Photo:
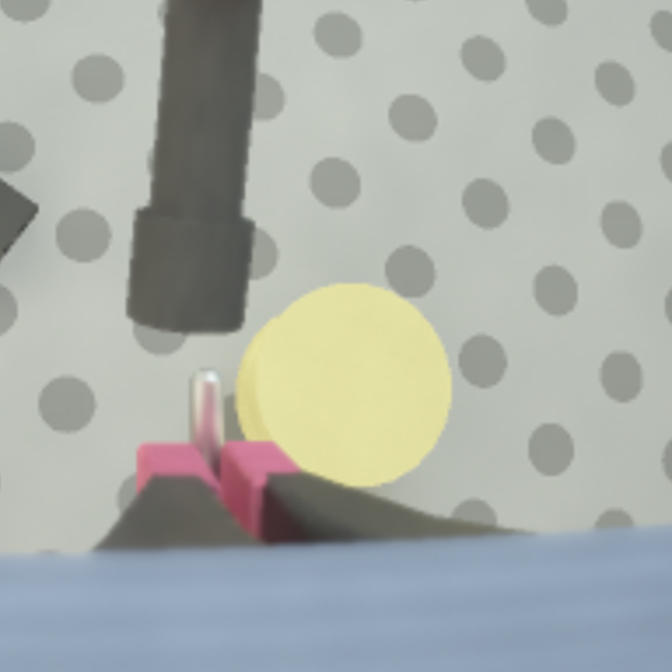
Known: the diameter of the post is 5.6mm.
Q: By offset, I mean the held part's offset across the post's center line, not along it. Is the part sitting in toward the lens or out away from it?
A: in
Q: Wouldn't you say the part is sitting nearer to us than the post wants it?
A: Yes
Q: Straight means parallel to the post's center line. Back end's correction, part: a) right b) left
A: b
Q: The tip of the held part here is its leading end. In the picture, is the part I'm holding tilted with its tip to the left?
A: Yes
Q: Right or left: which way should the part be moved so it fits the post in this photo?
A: right
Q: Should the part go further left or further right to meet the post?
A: right
